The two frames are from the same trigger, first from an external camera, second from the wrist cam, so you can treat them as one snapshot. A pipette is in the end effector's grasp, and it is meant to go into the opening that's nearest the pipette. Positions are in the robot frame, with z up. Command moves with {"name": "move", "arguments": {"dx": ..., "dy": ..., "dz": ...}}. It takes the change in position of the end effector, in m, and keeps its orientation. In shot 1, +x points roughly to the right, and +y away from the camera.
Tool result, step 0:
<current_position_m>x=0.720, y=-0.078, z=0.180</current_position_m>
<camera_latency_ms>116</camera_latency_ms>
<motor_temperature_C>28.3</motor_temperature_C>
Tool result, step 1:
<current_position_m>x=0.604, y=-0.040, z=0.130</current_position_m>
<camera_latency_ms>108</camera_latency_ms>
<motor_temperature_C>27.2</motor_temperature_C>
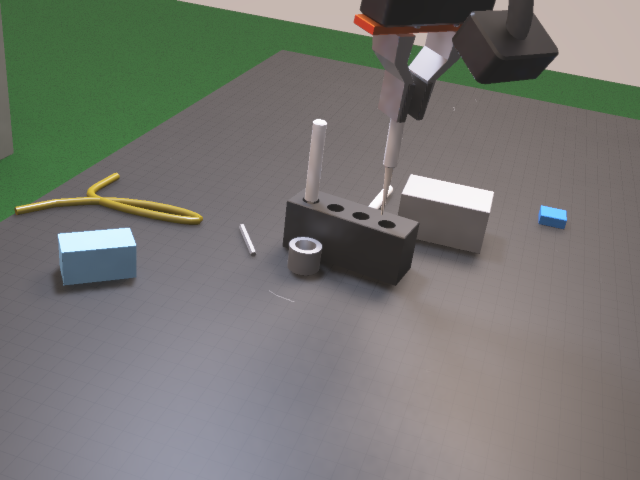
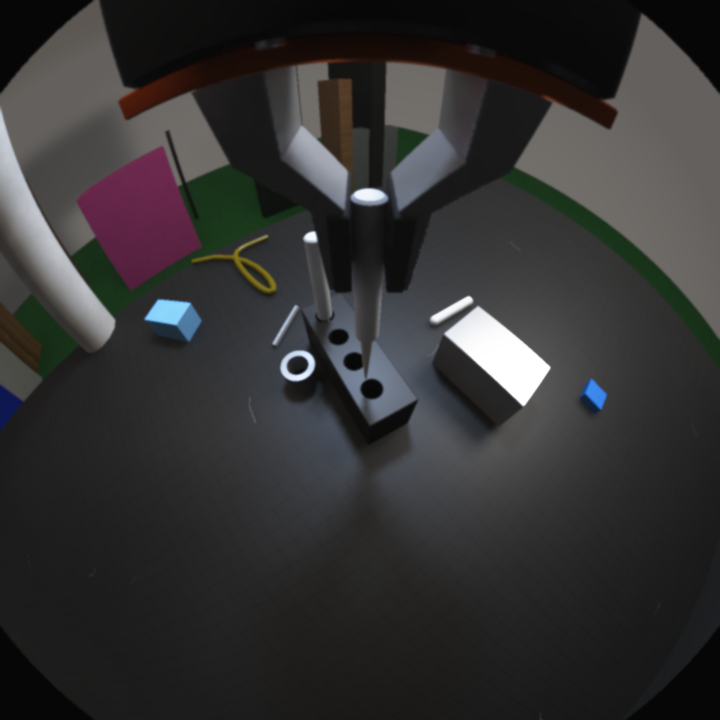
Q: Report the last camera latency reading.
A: 108 ms

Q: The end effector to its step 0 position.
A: {"name": "move", "arguments": {"dx": 0.116, "dy": -0.038, "dz": 0.050}}
